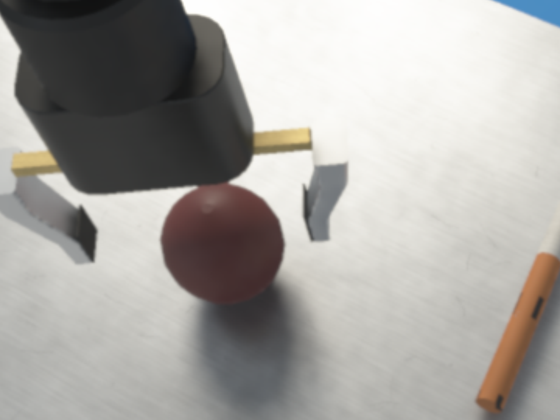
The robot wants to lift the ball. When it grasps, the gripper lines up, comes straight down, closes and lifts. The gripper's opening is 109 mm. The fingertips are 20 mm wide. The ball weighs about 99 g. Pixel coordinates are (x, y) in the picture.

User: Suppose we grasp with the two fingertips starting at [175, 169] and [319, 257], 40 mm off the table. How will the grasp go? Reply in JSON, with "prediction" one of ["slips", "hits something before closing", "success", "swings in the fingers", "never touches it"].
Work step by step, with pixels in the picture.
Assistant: Way in: clear.
The fingers overlap it by 26 mm from their tips.
Width at the pads: 61 mm
Once gripped, the pads press on it about 20° from head-on.
Weight: about 99 g
Center of mass: [223, 243], 21 mm horizontally from the middle of where it's gripped
The pads can hold that.
Answer: {"prediction": "success"}
